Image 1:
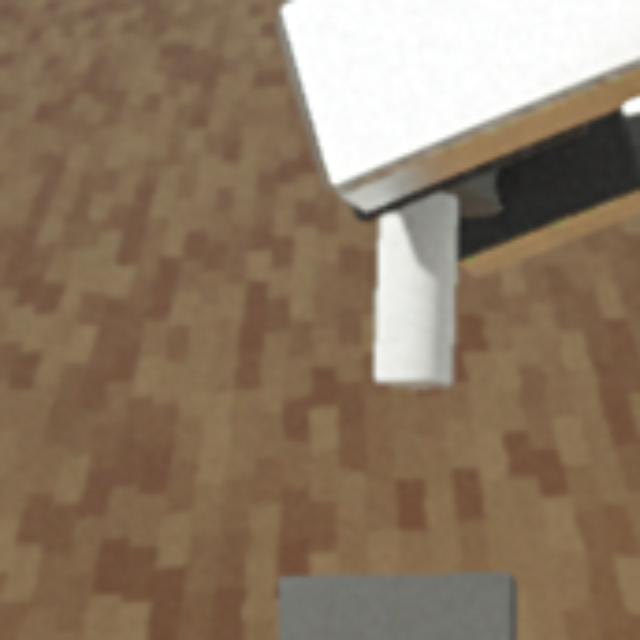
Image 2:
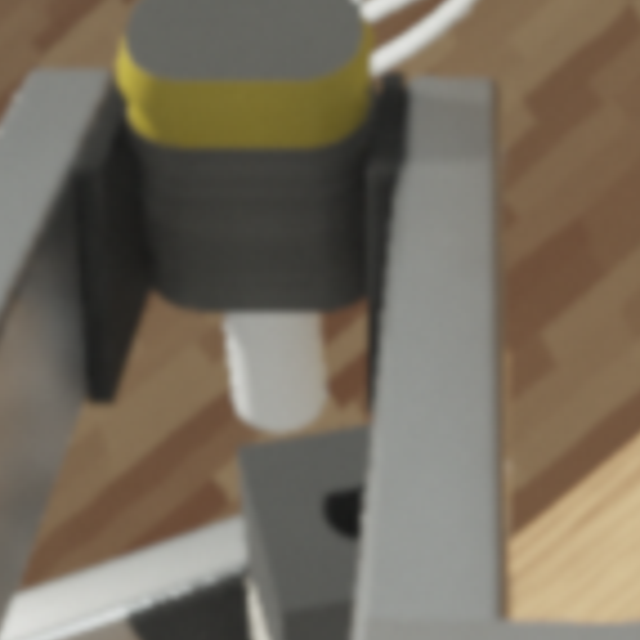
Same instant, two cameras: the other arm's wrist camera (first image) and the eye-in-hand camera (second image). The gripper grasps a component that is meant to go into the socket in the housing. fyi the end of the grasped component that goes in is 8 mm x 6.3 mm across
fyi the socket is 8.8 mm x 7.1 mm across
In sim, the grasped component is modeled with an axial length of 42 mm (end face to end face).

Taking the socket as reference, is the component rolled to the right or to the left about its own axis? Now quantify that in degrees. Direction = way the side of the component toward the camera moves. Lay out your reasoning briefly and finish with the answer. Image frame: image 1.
Across its tip, its midline runs from [381, 384] to [439, 383]
Matched to the socket, that would run from [379, 383] to [441, 384]
So it's rolled about 16° to the left
So: left, 16 degrees
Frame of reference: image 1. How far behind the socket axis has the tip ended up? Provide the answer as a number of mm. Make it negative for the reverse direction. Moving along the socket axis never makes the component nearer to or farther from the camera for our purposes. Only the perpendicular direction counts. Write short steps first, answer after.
Image 1: tip at [410, 384], socket at [404, 578]
Image 2: tip at [281, 399], socket at [369, 507]
Let g be the gap along the axis, d the offset away from image 1's camera, and s the offset to the right in image 1
s ≈ 0.7 mm
In image 1 it looks 18.6 mm out along the axis: 1.0 g - 0.04 d = 18.6
In image 2 it looks -7.6 mm across the axis (right is positive): 0.95 d + 0.3 s = -7.6
Solving: g = 18.3 mm, d = -8.2 mm
So: -8.2
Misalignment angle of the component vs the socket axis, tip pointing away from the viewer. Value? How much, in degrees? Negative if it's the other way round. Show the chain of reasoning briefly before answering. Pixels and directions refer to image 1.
Tip at [410, 384]
10 mm back along its center line: [413, 281]
If it were straight, that would be at [410, 281]
The difference has a component of 0.8 px toward the viewer
At about 2.09 px/mm, that's 0.8 / 2.09 = 0.4 mm
Its tail end leans asin(0.4 / 10) = 2° that way, so its tip points away from the viewer
So: 2
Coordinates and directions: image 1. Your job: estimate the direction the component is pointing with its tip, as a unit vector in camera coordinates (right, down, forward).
[-0.02, 1.00, -0.02]
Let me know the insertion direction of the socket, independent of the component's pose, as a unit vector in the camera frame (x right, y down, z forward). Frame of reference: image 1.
[0.01, 1.00, -0.05]
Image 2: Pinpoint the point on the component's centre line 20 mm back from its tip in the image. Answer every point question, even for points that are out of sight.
[264, 238]
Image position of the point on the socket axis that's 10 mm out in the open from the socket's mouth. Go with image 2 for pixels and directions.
[367, 436]
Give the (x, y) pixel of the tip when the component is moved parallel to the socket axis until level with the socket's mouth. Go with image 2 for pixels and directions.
[290, 532]
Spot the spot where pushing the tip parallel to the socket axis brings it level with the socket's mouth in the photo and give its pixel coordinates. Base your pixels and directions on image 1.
[411, 575]
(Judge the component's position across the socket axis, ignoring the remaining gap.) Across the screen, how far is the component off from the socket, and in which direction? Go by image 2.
7.6 mm to the left
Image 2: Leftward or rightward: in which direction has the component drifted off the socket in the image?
Leftward
